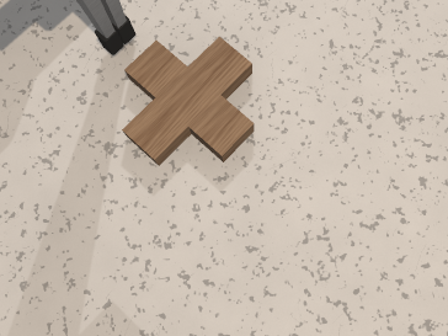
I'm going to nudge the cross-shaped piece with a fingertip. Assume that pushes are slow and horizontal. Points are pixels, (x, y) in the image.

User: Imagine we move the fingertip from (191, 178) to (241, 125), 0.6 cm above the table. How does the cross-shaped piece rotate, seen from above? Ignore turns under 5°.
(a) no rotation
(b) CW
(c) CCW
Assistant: c
